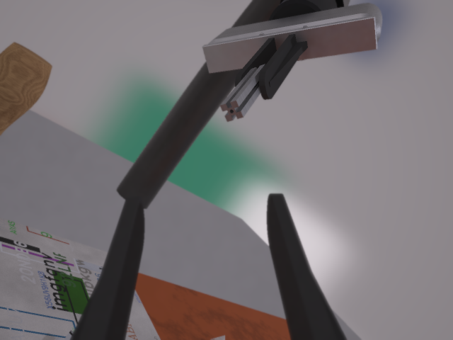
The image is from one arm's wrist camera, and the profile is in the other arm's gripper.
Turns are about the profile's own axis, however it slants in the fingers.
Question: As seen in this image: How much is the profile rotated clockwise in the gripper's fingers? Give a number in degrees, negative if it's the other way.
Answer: -10
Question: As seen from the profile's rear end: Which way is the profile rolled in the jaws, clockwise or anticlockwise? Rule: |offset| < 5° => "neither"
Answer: clockwise
